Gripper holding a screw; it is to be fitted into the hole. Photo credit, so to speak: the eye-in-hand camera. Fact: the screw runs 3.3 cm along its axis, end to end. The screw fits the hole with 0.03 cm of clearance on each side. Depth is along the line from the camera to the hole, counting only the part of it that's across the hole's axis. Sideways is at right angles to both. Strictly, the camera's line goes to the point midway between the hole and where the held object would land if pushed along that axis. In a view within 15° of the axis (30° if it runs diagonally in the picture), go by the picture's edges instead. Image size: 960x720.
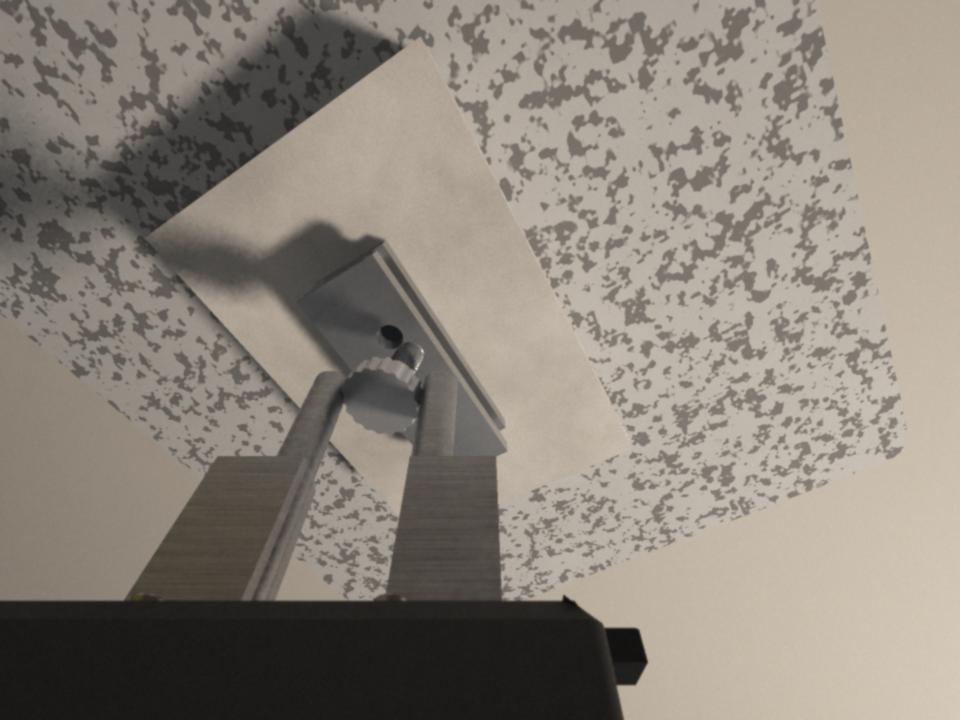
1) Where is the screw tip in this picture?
(411, 352)
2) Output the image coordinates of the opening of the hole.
(389, 337)
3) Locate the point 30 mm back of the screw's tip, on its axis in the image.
(382, 398)
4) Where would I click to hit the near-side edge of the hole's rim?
(394, 326)
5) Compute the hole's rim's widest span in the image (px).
27 px
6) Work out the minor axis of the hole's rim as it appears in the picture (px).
24 px
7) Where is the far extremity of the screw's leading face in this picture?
(407, 363)
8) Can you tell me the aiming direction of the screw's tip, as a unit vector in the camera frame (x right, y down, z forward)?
[0.16, -0.47, 0.87]
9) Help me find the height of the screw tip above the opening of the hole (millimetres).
15.0 mm
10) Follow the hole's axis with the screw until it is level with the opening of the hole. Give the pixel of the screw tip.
(416, 335)
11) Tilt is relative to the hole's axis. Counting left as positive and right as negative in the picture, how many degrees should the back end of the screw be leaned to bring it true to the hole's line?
-7.7°
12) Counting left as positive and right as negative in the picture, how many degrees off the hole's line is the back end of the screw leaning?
7.7°
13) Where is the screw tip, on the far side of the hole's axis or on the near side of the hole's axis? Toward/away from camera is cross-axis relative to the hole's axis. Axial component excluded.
near side
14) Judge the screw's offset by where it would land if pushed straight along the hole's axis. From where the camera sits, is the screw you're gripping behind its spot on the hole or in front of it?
In front
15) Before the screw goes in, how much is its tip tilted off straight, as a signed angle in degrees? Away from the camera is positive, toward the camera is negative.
-4.6°
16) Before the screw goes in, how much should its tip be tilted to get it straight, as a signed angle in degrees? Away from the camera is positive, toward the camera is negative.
+4.6°
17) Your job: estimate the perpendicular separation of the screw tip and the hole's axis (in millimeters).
10.6 mm
